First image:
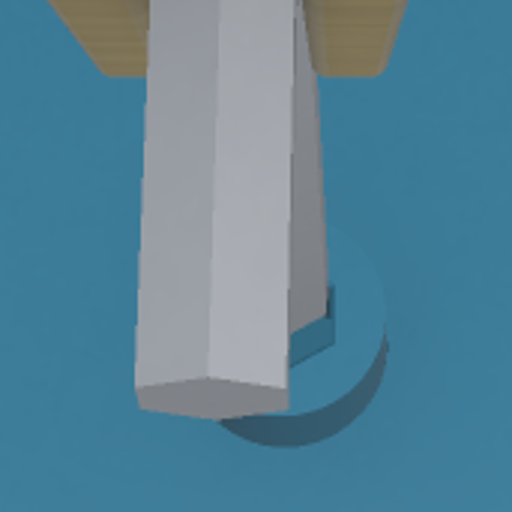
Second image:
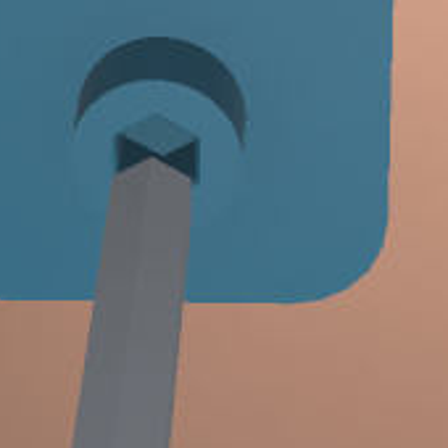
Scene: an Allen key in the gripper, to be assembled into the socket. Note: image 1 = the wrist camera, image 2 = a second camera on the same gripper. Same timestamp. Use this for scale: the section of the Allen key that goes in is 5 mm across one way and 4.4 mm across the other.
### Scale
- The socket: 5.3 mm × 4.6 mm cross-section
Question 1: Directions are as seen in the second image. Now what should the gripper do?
It's lined up and straight, so slide it straight in.

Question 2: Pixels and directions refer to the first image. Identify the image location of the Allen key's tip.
[280, 288]

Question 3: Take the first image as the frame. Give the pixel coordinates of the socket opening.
[282, 313]

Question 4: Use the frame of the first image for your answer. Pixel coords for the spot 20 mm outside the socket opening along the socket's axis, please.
[268, 183]

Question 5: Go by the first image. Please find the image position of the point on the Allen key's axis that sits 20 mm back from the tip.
[265, 151]

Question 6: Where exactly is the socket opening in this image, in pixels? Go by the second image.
[156, 159]

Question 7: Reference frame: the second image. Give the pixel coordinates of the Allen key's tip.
[152, 195]

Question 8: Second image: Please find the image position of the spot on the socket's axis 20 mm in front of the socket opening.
[135, 326]

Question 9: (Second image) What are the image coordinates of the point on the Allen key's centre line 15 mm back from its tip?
[136, 323]

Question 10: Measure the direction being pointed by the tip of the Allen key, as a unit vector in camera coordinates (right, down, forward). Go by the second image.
[-0.02, -0.55, 0.84]

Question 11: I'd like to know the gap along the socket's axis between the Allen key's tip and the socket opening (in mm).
5

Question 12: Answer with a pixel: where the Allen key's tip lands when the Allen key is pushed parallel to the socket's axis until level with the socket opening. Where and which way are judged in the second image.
[156, 160]

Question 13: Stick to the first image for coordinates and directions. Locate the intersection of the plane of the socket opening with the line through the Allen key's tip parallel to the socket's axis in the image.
[283, 315]

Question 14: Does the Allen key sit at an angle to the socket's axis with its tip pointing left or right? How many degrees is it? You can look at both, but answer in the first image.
0°
